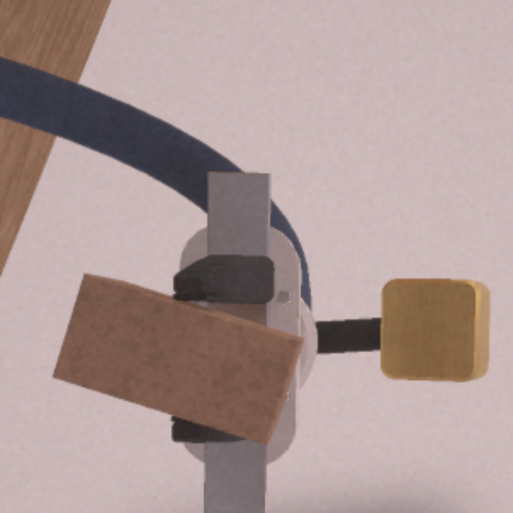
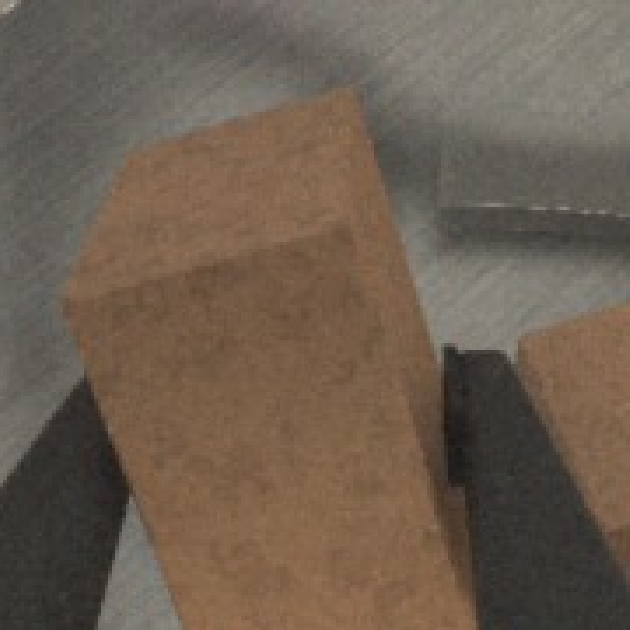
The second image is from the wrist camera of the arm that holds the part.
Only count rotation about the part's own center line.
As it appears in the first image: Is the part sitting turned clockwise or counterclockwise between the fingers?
clockwise
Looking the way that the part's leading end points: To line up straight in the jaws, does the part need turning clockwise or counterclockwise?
clockwise
